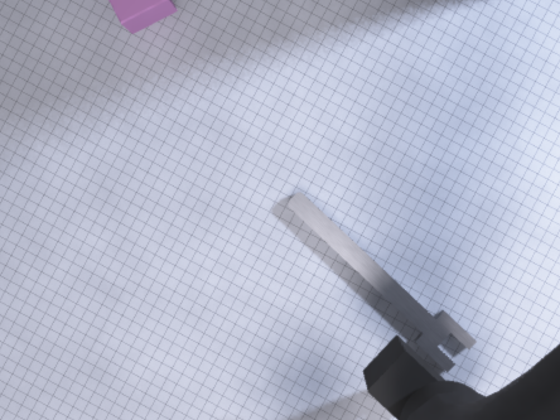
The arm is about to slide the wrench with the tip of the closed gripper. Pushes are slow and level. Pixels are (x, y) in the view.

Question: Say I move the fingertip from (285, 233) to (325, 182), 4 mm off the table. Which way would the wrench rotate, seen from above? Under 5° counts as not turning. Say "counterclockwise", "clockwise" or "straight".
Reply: clockwise
